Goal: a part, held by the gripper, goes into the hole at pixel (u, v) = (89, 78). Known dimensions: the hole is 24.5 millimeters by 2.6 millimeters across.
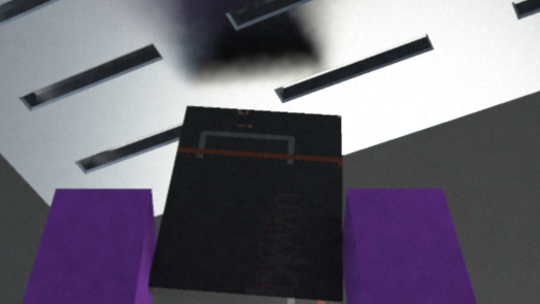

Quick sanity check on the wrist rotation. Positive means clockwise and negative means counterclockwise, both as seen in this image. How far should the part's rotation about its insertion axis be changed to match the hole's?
-27°
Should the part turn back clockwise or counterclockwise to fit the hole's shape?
counterclockwise
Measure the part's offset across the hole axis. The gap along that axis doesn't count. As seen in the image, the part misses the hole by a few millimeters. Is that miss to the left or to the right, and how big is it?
To the right, 27.7 mm
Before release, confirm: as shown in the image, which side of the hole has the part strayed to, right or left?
Right
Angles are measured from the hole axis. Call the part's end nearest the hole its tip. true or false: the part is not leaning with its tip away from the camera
true
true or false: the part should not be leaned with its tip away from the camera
false
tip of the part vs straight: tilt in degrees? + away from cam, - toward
-4°
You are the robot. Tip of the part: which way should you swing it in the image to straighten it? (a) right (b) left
b
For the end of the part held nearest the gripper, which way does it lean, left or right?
left
